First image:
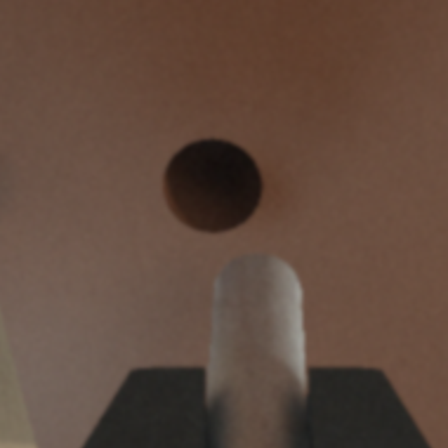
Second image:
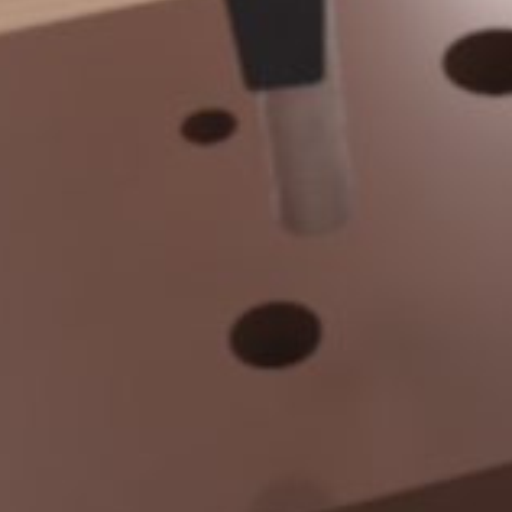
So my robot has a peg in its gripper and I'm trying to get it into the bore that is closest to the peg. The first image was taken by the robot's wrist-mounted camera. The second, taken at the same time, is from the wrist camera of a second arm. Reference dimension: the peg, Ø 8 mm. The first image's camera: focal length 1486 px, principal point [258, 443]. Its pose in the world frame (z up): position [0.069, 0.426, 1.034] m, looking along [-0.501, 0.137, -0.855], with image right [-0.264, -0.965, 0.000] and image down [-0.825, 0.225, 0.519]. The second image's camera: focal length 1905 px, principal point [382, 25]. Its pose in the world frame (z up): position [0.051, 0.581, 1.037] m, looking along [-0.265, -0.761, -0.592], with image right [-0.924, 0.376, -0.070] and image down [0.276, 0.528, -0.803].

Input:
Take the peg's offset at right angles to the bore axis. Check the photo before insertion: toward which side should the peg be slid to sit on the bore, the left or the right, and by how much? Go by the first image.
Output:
The left, 4.6 mm
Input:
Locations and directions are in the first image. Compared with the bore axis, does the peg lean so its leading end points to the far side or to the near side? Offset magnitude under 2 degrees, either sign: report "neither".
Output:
neither
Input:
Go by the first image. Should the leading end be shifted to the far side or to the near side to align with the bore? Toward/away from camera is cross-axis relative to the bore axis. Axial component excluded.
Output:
near side
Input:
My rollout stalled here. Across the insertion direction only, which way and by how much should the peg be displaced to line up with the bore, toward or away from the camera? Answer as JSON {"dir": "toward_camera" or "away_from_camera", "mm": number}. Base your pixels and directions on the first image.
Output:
{"dir": "toward_camera", "mm": 5.4}
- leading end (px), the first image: [256, 293]
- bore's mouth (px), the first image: [212, 186]
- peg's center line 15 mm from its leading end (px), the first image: [256, 370]
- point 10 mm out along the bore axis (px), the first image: [209, 227]
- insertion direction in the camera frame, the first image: [0.00, -0.52, 0.85]
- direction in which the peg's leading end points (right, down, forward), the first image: [0.00, -0.52, 0.85]
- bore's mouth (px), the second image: [275, 334]
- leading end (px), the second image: [314, 209]
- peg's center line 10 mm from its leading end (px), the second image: [305, 133]
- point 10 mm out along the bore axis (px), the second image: [265, 263]
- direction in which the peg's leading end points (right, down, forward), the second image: [0.07, 0.80, 0.59]
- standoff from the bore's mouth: 12.4 mm
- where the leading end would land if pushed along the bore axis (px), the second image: [325, 298]
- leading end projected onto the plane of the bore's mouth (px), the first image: [257, 239]
